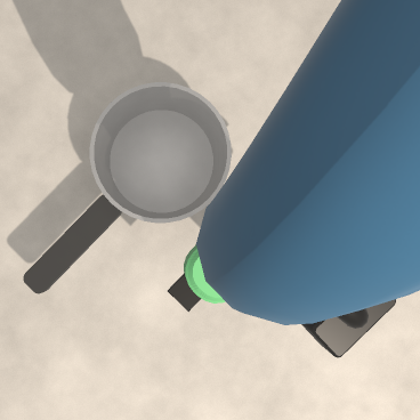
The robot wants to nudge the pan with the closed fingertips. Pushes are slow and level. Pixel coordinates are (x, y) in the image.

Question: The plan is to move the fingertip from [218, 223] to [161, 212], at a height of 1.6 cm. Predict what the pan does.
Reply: It slides, and turns clockwise by about 15° (seen from above).
